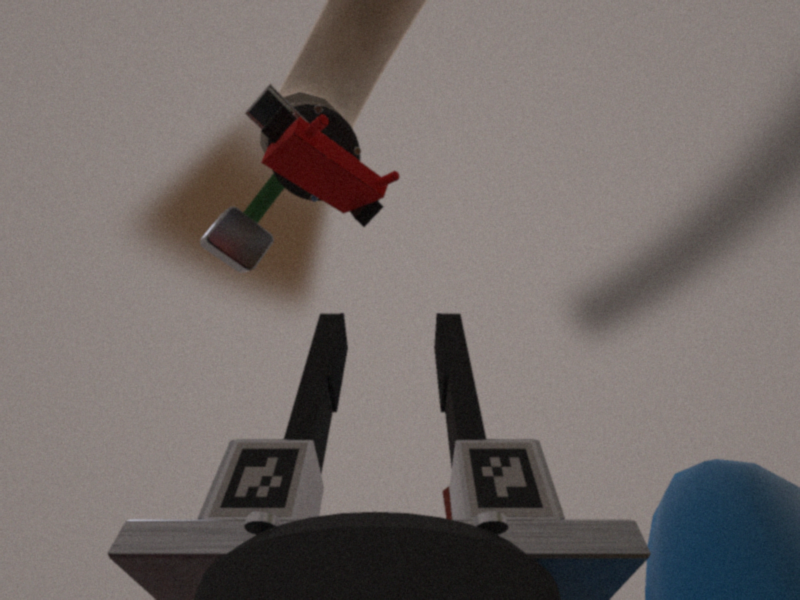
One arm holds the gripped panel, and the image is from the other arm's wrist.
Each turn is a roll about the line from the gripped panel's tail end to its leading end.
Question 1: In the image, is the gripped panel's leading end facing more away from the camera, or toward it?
Toward
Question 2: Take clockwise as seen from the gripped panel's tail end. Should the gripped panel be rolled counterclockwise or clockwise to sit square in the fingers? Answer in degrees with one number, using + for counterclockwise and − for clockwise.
+12
